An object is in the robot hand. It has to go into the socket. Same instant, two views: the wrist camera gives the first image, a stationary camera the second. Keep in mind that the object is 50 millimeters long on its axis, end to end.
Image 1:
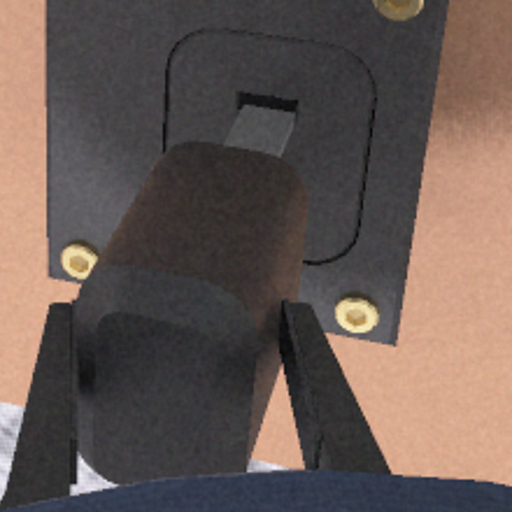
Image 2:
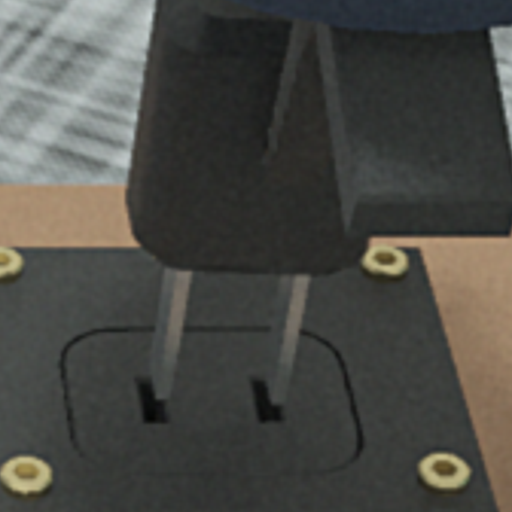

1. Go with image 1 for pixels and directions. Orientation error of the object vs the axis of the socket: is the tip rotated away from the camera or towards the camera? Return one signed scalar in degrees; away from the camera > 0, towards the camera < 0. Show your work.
Tip at [265, 159]
30 mm back along its center line: [206, 289]
If it were straight, that would be at [214, 305]
The difference has a component of 11.0 px towards the camera
At about 7.63 px/mm, that's 11.0 / 7.63 = 1.4 mm
Its back end leans asin(1.4 / 30) = 3° that way, so its tip points away from the camera
Answer: 3
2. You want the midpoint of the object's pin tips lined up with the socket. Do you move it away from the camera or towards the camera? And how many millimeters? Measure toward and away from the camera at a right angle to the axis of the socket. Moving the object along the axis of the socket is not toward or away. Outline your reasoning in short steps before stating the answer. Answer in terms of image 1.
Image 1: tip at [265, 159], socket at [263, 150]
Image 2: tip at [216, 386], socket at [209, 399]
Let g be the gap along the axis, d the offset away from image 1's camera, and s the offset to the right in image 1
s ≈ 0.6 mm
In image 1 it looks 0.9 mm out along the axis: 0.53 g + 0.85 d = 0.9
In image 2 it looks 1.5 mm out along the axis: 0.78 g + 0.01 d - 0.63 s = 1.5
Solving: g = 2.4 mm, d = -0.4 mm
Answer: Away, 0.4 mm
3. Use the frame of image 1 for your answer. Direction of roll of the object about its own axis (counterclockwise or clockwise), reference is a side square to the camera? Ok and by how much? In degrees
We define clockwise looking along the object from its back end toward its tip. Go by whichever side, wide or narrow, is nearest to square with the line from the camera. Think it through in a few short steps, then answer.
Across its tip, its midline runs from [240, 154] to [291, 163]
Square to the camera, that would run from [242, 148] to [289, 169]
So it's rolled about 17° counterclockwise
Answer: Counterclockwise, 17°
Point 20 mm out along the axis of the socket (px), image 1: [231, 239]
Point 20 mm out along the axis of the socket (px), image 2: [226, 254]
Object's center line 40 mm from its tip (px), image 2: [272, 76]
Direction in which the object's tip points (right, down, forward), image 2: [-0.10, 0.83, 0.55]
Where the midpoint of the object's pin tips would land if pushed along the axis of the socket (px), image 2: [214, 403]
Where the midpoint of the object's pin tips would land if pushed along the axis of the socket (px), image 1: [269, 149]
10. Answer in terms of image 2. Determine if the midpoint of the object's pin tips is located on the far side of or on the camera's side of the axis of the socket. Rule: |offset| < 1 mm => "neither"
neither
